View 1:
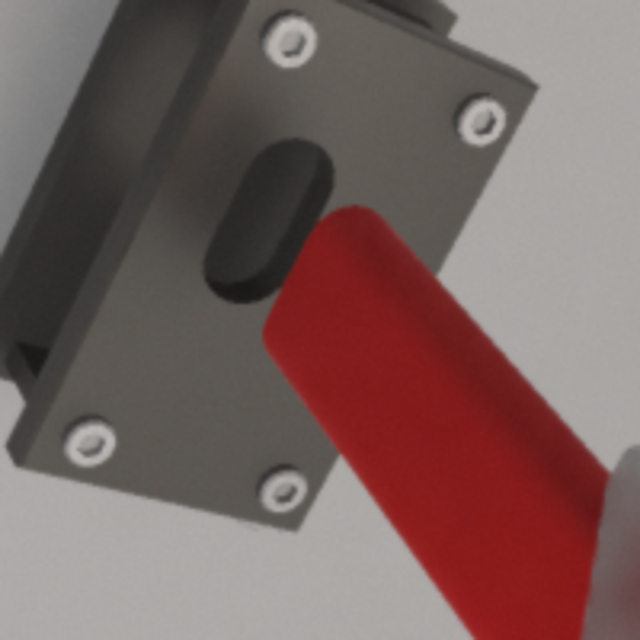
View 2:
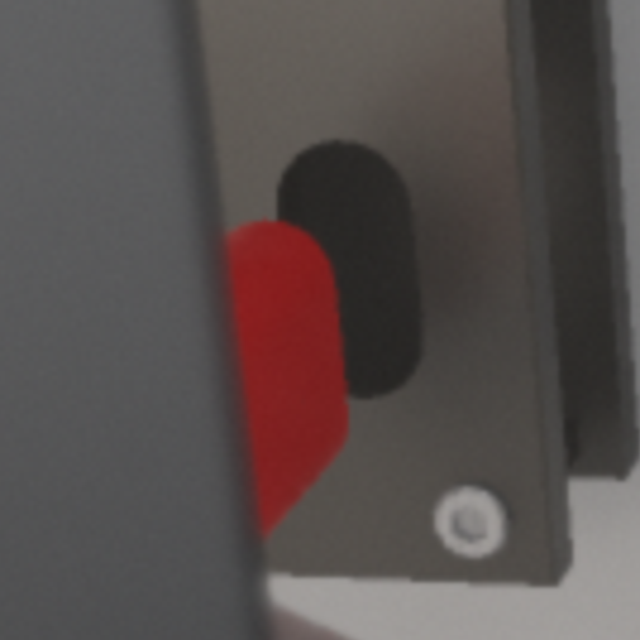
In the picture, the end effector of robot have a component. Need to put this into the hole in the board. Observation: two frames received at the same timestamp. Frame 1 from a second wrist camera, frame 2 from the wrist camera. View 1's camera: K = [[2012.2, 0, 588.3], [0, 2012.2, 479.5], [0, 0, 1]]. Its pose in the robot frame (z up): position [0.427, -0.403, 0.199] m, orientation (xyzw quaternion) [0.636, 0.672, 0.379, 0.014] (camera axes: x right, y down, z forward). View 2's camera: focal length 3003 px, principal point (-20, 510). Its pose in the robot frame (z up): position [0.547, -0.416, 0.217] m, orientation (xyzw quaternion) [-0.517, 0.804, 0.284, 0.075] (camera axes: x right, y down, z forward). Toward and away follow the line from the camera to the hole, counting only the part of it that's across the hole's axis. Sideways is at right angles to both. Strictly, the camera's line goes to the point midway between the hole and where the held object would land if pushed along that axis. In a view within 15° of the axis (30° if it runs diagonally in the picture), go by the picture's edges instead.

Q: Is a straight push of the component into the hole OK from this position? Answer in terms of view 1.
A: Yes. It's lined up and straight, so guide it straight in.
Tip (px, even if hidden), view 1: (322, 282)
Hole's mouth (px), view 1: (269, 222)
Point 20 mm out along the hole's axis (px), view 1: (343, 314)
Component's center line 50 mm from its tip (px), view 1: (554, 572)
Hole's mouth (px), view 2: (349, 271)
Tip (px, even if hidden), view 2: (284, 344)
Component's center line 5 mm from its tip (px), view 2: (259, 369)
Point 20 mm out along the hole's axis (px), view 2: (254, 368)
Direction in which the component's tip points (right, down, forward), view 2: [0.41, -0.38, 0.83]
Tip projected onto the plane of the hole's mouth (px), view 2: (350, 277)
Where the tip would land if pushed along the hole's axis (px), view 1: (271, 219)

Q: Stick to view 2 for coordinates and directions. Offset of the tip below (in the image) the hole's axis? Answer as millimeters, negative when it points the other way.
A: 0
